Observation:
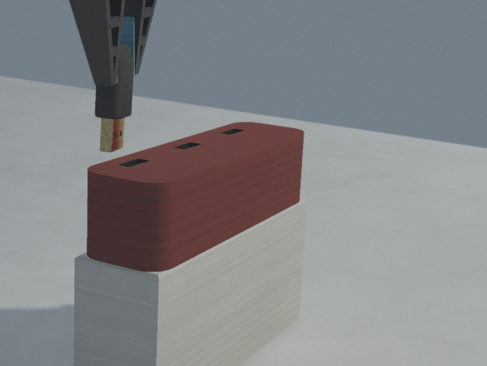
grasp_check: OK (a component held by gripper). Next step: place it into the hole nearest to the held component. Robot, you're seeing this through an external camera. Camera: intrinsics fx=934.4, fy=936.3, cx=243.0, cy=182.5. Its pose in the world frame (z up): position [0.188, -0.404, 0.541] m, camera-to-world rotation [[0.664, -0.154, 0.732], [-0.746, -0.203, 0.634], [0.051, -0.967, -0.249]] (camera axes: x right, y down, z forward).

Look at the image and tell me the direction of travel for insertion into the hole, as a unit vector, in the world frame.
[0.00, 0.00, -1.00]
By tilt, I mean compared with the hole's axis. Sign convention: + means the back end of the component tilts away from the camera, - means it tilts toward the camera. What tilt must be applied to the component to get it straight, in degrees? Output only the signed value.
-3
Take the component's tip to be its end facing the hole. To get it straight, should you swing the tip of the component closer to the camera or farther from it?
farther
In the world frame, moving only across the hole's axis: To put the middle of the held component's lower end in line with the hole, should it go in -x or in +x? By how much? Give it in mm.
+x, 1 mm
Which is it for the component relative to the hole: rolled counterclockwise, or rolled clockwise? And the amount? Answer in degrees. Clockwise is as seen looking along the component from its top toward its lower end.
counterclockwise, 15°
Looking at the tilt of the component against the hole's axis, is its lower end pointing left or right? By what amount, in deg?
left, 2°
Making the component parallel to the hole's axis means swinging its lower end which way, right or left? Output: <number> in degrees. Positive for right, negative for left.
2
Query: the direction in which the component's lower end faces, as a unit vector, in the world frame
[-0.06, -0.02, -1.00]
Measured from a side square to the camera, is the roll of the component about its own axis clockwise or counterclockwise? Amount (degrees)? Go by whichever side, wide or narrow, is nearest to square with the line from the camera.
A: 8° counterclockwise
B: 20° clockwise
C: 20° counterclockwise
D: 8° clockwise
B
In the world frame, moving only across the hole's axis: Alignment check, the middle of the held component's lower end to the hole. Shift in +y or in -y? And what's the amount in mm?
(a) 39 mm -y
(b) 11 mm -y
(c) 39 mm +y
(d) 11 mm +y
b
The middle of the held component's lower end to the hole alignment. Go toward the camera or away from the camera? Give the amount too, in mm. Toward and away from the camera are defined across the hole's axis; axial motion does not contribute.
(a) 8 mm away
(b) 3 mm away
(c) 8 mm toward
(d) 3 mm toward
c
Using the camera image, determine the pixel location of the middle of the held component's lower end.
x=111, y=149
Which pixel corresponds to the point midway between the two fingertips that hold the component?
x=117, y=78
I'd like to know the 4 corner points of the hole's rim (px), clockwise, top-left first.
x=117, y=165, x=138, y=158, x=150, y=160, x=129, y=167
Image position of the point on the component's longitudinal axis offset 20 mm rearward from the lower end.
x=114, y=93
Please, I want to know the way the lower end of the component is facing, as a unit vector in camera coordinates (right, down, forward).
[-0.08, 0.98, 0.20]
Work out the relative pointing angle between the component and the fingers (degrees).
5°
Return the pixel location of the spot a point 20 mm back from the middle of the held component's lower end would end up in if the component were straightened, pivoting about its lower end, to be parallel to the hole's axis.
x=112, y=93
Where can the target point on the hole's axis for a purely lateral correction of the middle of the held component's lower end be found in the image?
x=134, y=155
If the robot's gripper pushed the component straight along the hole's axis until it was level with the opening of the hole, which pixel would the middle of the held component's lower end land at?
x=111, y=157
